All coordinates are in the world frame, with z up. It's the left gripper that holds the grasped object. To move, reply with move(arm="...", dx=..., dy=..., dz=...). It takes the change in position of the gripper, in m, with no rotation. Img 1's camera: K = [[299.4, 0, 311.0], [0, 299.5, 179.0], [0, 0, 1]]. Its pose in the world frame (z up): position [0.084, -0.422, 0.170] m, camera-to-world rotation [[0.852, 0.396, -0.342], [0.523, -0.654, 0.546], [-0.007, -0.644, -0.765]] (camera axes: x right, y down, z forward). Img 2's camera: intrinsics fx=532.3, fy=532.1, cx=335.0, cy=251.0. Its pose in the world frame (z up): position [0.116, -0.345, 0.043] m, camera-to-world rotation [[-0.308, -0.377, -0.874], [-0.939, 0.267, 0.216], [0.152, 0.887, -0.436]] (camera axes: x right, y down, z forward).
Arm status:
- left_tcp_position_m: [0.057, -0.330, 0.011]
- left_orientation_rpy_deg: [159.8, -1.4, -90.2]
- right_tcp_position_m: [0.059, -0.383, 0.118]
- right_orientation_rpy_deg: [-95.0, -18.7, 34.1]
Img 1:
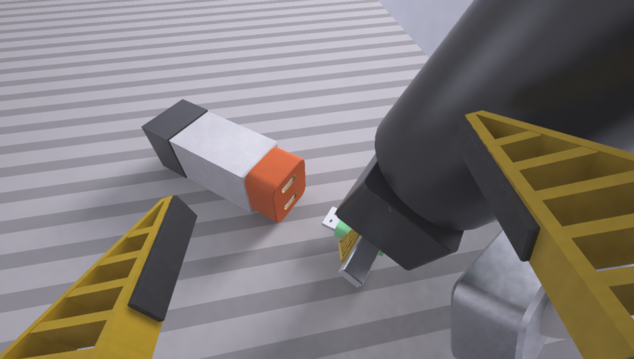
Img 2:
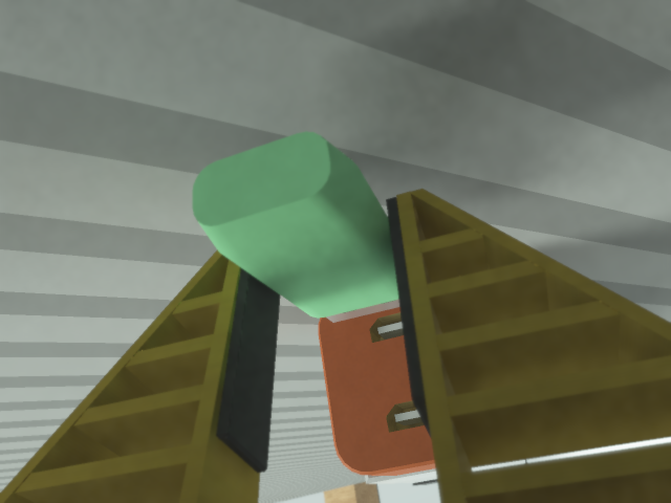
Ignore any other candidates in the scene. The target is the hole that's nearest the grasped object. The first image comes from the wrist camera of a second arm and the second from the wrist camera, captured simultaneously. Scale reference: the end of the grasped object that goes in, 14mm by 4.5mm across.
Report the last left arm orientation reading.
[159.8, -1.4, -90.2]
